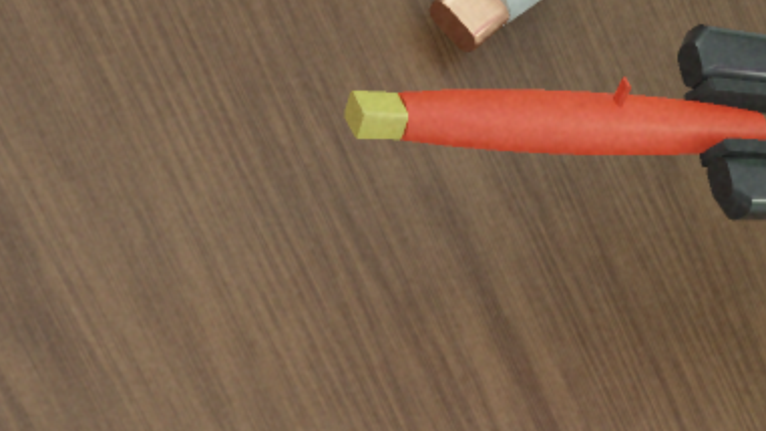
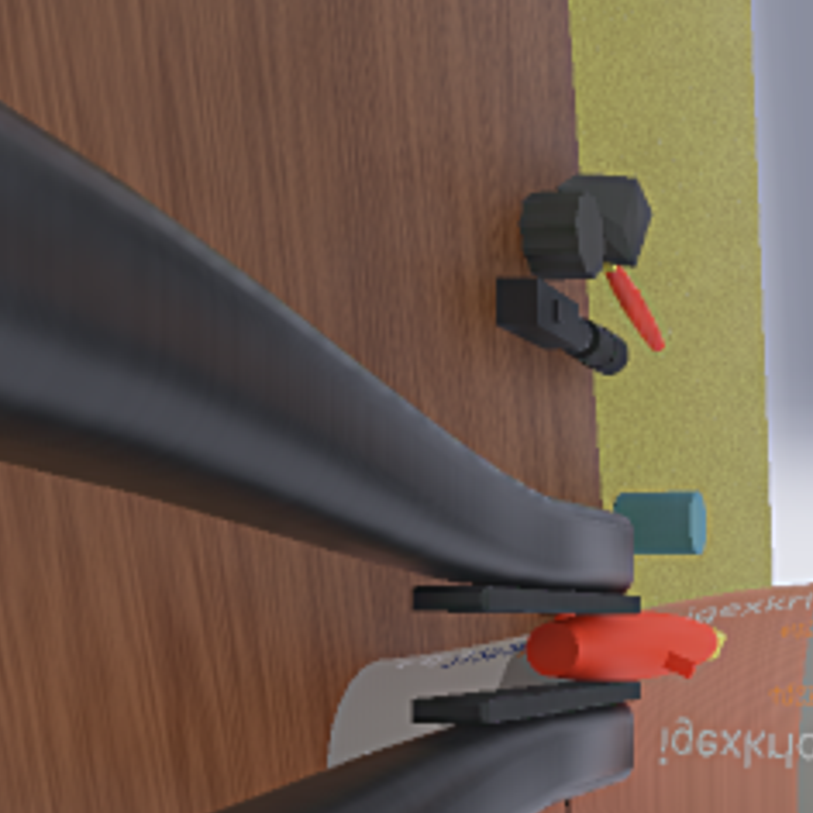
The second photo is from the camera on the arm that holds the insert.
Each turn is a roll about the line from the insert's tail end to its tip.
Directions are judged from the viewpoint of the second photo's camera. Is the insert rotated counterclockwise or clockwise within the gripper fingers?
clockwise
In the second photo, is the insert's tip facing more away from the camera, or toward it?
away
